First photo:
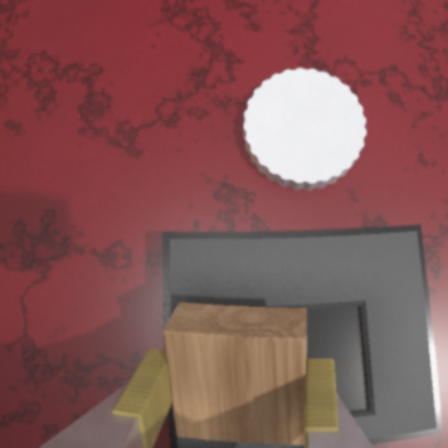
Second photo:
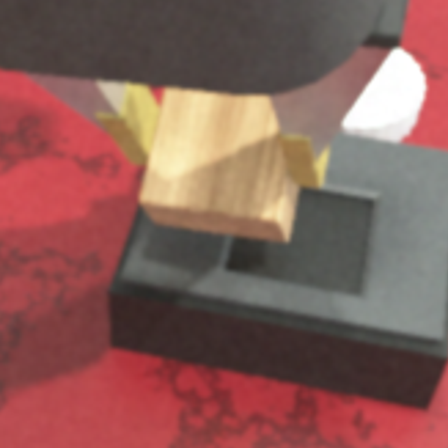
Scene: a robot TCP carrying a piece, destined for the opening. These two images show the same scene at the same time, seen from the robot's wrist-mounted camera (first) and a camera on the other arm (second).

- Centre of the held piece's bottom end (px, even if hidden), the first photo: [245, 358]
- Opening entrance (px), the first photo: [310, 363]
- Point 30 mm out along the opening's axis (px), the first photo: [321, 370]
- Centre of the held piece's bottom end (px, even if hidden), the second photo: [234, 169]
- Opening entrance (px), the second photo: [302, 231]
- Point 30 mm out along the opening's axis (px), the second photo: [314, 163]
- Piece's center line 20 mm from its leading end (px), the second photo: [223, 145]
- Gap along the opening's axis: 0.0176 m
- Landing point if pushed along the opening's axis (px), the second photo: [230, 208]
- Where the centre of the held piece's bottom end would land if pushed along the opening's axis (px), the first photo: [244, 355]

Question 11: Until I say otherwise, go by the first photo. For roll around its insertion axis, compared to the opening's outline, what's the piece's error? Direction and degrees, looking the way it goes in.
Clockwise 2°

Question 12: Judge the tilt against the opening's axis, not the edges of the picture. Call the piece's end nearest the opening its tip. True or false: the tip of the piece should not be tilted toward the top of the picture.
True

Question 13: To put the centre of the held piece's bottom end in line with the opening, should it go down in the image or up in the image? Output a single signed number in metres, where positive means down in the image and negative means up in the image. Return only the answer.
0.0024

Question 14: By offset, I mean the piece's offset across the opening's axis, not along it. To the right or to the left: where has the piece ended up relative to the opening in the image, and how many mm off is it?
To the left, 24.8 mm

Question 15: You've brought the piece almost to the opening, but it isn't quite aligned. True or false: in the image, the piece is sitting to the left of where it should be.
True

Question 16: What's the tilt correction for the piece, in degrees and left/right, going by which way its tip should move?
7° left

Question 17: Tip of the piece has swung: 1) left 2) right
2

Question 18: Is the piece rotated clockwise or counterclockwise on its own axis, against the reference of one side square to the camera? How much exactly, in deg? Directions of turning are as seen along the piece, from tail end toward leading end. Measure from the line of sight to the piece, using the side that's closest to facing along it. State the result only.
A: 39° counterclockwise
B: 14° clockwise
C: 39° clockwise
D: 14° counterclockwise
D

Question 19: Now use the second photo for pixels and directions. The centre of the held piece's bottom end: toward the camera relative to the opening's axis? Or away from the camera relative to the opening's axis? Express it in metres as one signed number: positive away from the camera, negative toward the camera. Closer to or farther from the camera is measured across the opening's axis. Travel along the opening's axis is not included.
0.0060

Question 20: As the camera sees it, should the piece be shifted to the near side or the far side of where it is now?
the near side

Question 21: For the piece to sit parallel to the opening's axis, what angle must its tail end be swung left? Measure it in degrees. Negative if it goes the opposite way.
-10

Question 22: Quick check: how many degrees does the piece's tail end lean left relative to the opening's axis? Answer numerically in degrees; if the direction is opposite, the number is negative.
10
